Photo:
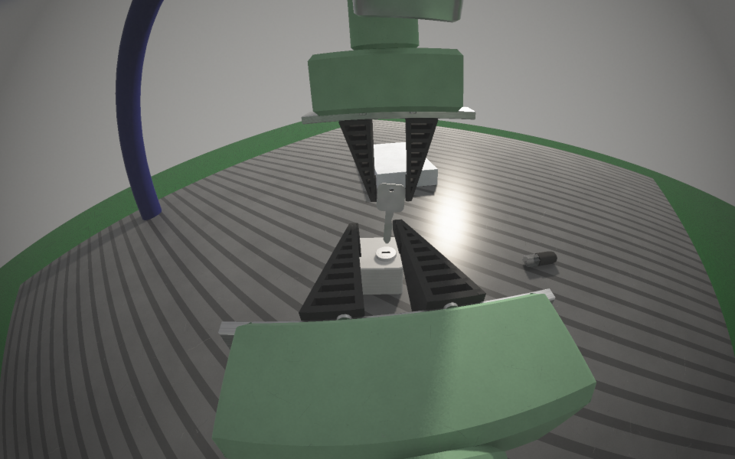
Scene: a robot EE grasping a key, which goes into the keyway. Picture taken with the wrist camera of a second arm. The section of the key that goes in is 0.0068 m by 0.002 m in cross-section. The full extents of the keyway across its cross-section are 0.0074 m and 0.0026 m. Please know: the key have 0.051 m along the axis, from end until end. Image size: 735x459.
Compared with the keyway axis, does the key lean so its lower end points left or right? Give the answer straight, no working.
left
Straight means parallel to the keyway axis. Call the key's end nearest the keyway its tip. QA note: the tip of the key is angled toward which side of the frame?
Left
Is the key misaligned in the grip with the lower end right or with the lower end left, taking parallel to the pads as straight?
left
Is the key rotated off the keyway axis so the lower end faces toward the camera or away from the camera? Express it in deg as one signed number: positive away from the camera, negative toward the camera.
-17
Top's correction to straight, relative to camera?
17° toward the camera.
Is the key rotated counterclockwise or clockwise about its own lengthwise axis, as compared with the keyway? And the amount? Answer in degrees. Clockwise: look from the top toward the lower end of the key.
Hard to tell from this view: probably between 24 degrees clockwise and 26 degrees counterclockwise. I'd look again from closer, or from another side.
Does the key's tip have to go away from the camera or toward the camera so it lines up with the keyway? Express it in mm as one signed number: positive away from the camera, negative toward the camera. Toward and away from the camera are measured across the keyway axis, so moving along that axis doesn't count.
-0.5
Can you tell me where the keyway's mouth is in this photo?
[386, 252]
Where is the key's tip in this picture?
[386, 243]
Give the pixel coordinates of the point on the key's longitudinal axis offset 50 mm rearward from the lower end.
[391, 185]
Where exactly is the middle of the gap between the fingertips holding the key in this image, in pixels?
[391, 199]
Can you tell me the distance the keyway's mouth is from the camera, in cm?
25.1 cm
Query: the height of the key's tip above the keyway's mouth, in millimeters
9.4 mm
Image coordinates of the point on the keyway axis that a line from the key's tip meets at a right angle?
[385, 243]
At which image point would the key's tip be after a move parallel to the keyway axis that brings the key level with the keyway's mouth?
[387, 252]
